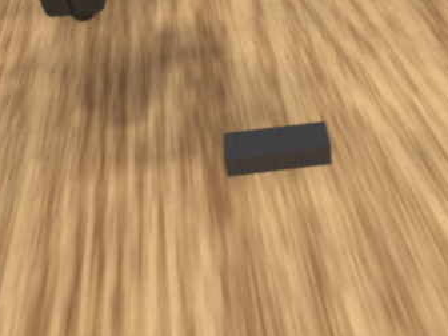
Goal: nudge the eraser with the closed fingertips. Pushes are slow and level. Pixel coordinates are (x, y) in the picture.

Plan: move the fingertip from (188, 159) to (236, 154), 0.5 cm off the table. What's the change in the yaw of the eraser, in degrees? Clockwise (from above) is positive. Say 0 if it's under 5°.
0
